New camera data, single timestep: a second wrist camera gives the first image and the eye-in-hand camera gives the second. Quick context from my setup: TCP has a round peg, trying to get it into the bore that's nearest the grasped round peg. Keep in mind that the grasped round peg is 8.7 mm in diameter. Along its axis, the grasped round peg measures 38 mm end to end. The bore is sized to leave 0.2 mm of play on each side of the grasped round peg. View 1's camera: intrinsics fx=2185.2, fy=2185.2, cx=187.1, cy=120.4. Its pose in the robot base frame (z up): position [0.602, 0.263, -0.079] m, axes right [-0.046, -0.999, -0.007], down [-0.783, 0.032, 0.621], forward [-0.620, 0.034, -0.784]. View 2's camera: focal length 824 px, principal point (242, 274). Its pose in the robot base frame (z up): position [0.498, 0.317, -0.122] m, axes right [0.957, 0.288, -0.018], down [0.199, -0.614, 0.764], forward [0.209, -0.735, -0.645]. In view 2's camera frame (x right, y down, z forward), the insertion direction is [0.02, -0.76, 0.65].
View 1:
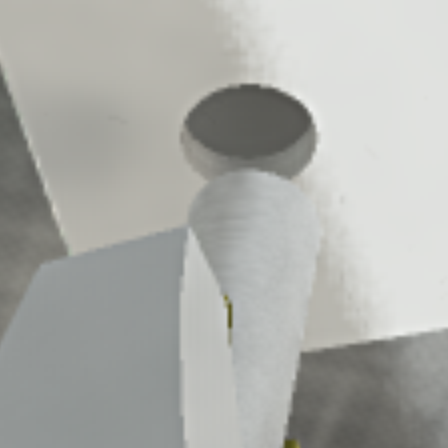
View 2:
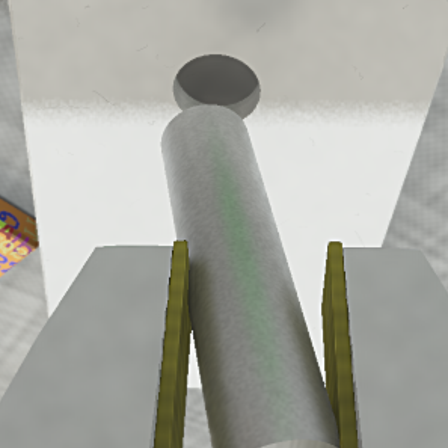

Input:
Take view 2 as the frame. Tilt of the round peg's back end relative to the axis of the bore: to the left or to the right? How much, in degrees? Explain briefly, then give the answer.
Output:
Tip at (205, 142)
30 mm back along its center line: (261, 382)
If it were straight, that would be at (185, 407)
The difference has a component of 72.9 px to the right
At about 13.57 px/mm, that's 72.9 / 13.57 = 5.4 mm
Its back end leans asin(5.4 / 30) = 10° that way, so its tip points to the left
Answer: Right, 10°

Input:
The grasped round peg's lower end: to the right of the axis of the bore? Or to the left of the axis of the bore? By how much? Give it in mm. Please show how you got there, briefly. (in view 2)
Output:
Tip at (205, 142), bore at (216, 91)
Gap along the axis ≈ 8.2 mm
Pushed straight in, it lands at (208, 90)
Its miss has a component of 8.0 px to the left
Scale that way ≈ 9.58 px/mm
Offset = 8.0 / 9.58 = 0.8 mm
Answer: Left, 0.8 mm

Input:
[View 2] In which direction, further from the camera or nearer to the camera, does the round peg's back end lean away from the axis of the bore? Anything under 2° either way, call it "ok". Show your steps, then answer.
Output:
If it were straight, the round peg would be seen about 41° from end-on
It's seen about 36° from end-on
Its back end leans 41 - 36 = 5° nearer to the camera, so its tip points further from the camera
Answer: Nearer
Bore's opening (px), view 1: (248, 138)
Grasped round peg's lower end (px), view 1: (254, 228)
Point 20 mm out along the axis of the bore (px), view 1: (253, 348)
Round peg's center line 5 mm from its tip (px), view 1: (243, 271)
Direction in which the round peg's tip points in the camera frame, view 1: [0.15, -0.49, 0.86]
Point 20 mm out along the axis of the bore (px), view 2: (208, 231)
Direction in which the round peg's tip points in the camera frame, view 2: [-0.17, -0.69, 0.70]
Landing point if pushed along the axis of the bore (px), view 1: (251, 148)
